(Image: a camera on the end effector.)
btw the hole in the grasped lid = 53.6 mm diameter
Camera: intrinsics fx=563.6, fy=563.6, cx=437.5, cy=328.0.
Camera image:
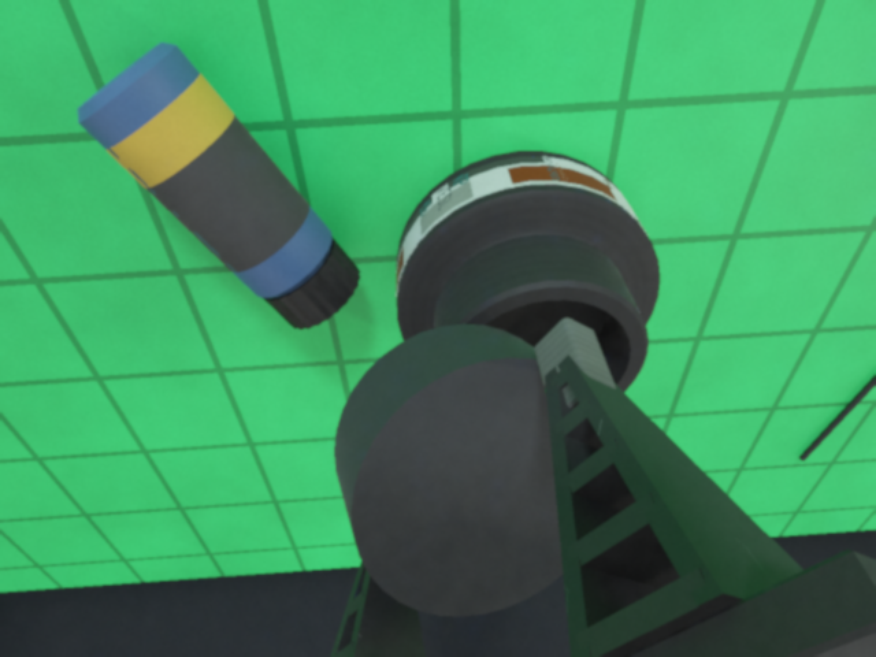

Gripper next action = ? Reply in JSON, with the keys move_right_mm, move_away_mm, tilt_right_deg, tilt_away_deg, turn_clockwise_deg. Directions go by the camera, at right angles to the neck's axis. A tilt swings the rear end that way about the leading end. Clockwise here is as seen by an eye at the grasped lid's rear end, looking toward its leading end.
{"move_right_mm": 24.3, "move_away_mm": -4.8, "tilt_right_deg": -19, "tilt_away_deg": 22, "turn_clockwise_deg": 0}

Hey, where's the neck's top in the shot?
(543, 367)

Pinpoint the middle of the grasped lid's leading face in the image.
(454, 439)

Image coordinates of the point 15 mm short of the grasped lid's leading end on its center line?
(477, 470)

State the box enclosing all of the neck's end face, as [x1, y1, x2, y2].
[443, 287, 645, 431]

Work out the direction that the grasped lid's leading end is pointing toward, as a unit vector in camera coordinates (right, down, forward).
[-0.30, -0.27, 0.92]

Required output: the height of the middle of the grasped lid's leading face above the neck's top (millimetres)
13.6

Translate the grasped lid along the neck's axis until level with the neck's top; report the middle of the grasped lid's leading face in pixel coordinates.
(450, 396)

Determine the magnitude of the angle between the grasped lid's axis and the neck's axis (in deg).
28.5
